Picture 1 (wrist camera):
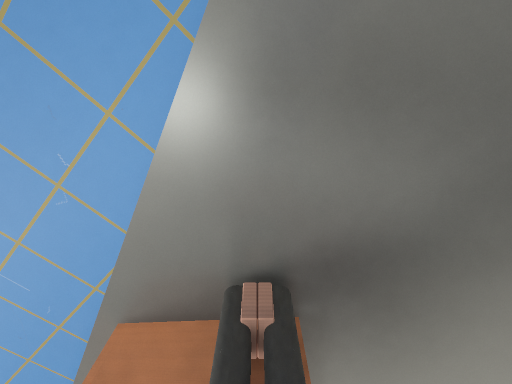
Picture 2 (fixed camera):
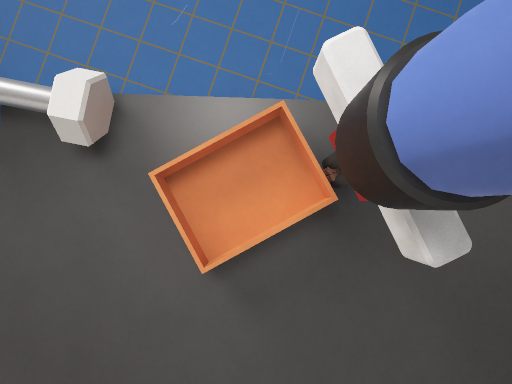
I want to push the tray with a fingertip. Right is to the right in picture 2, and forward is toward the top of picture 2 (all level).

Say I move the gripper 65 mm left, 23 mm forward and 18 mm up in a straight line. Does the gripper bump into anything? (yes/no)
yes
